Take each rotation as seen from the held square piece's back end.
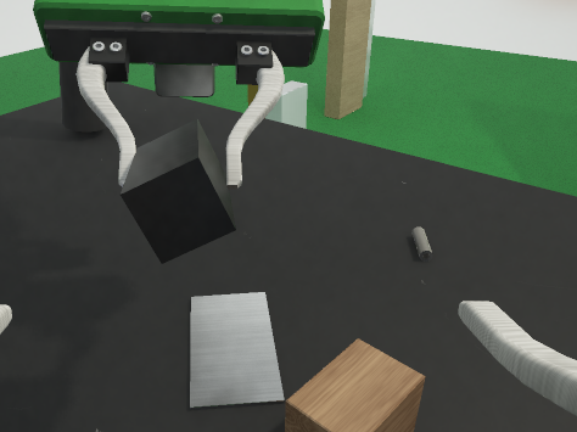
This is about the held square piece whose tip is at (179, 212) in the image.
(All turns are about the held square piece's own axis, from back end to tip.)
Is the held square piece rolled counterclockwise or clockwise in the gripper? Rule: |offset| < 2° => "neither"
clockwise
